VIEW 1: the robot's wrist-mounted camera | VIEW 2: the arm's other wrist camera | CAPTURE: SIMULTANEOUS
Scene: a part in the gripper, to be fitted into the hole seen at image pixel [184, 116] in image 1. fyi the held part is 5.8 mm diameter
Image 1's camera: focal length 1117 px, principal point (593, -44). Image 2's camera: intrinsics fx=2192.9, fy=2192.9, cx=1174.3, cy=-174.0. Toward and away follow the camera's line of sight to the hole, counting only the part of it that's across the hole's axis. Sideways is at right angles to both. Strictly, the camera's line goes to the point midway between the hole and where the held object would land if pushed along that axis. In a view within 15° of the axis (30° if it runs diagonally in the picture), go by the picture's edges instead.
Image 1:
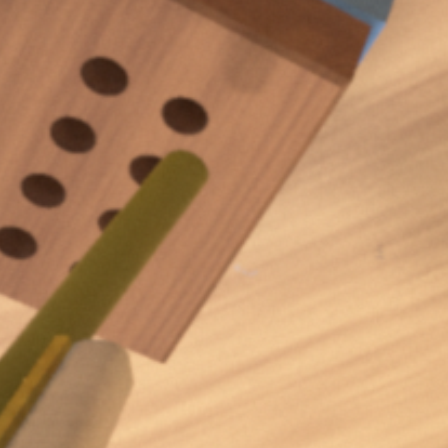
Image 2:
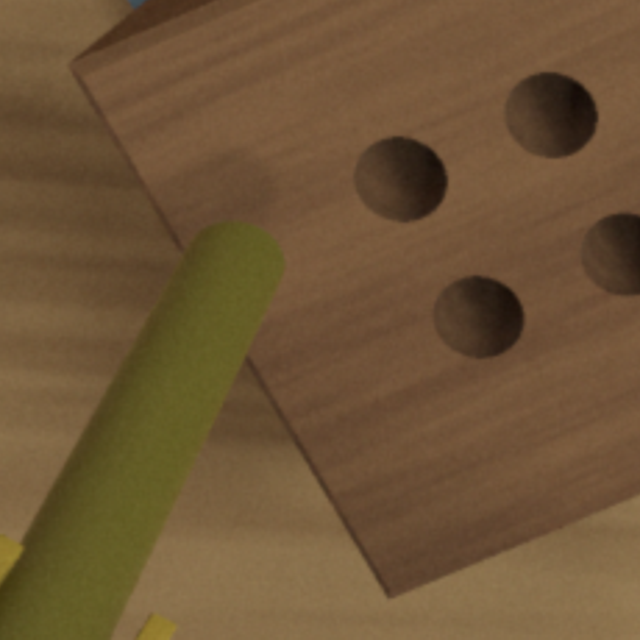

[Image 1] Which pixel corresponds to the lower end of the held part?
(185, 170)
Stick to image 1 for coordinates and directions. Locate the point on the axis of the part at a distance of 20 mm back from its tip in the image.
(97, 283)
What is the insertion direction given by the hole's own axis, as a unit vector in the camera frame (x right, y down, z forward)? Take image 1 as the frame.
[0.01, -0.46, 0.89]
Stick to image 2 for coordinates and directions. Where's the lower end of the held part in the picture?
(235, 262)
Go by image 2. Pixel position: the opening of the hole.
(400, 179)
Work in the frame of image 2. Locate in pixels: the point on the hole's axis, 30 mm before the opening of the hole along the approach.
(245, 401)
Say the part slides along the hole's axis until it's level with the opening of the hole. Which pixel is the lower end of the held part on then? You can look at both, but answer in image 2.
(311, 169)
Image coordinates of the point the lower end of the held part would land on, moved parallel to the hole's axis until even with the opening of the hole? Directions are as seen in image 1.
(222, 100)
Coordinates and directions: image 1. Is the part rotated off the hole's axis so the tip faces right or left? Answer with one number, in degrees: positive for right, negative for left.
6.9
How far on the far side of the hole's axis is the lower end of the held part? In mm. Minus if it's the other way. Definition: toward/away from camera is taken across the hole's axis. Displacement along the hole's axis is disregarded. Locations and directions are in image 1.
-5.0
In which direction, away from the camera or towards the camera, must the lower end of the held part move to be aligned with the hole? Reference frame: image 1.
Away
